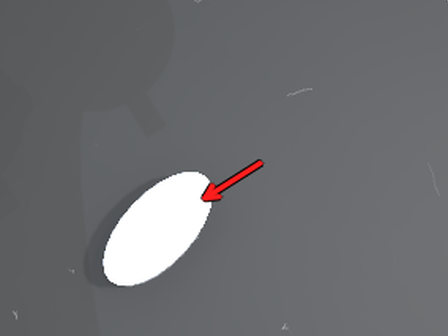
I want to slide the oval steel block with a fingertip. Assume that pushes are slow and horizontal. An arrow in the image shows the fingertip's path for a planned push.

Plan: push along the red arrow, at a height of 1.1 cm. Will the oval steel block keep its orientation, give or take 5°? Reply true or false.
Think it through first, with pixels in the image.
The push goes from (260, 163) to (205, 198).
In the image, it goes mostly left.
The center of mass is at (158, 229).
The push's line passes through the center of mass.
Pushing left, through the center of mass, slides it with almost no turn.
Answer: true
